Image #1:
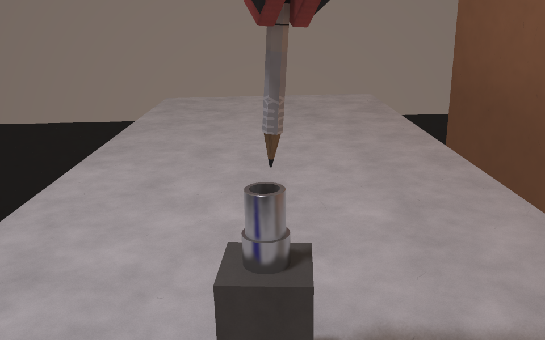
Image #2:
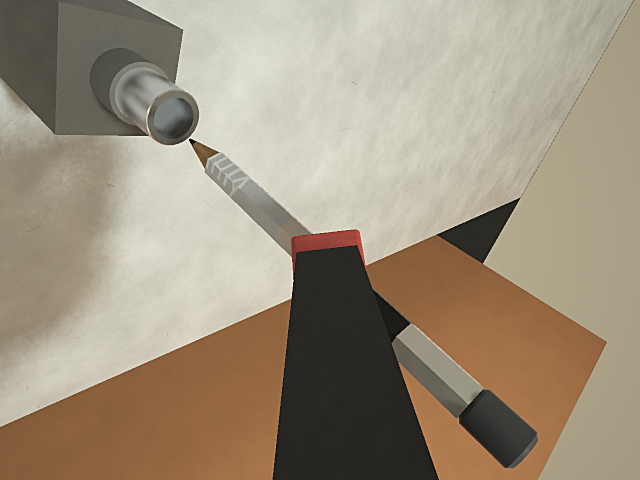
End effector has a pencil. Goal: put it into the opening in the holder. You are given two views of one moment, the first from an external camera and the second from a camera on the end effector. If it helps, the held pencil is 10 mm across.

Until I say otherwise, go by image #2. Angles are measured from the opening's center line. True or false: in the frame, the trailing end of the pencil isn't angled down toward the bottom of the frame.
False

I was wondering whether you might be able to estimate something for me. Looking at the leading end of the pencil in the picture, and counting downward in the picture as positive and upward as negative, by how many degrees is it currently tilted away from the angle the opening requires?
-4°
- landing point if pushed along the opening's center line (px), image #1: (271, 188)

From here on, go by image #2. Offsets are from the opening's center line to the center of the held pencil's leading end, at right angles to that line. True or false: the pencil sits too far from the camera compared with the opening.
True

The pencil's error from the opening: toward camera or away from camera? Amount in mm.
Away from camera, 1.9 mm.
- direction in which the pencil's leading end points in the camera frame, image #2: [-0.65, -0.59, 0.48]
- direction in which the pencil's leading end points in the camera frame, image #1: [-0.05, 0.95, 0.32]
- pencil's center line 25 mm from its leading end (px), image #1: (273, 117)

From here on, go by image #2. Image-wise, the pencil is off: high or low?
Low

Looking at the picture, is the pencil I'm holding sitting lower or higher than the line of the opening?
lower
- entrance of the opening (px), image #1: (264, 188)
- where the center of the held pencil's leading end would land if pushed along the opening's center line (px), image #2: (173, 127)
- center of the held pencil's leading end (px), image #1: (270, 167)
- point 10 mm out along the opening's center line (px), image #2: (189, 129)
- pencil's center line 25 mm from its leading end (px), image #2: (228, 176)
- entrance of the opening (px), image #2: (174, 118)
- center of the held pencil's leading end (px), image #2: (190, 139)
